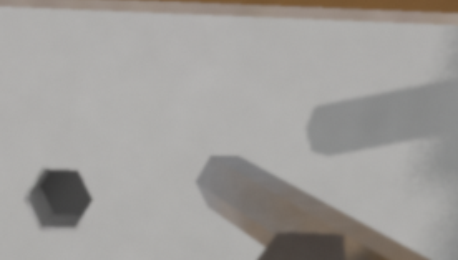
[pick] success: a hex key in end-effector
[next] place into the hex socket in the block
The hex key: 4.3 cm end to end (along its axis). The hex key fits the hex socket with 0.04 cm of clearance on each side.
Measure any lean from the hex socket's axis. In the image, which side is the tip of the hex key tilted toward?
Left
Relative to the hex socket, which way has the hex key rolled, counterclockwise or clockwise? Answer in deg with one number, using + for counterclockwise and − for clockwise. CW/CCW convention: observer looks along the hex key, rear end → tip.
0
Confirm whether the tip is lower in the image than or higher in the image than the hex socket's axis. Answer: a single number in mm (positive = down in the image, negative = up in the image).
-3
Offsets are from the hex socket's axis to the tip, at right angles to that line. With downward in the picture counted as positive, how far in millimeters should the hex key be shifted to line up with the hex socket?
+3 mm
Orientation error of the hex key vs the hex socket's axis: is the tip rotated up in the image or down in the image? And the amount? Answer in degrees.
Up, 1 degree
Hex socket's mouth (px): (59, 199)
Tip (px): (222, 180)
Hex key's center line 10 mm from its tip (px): (275, 213)
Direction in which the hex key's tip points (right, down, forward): [-0.37, 0.03, 0.93]
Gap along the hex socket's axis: 8 mm
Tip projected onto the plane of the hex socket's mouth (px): (229, 160)
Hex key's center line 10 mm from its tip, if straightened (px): (209, 212)
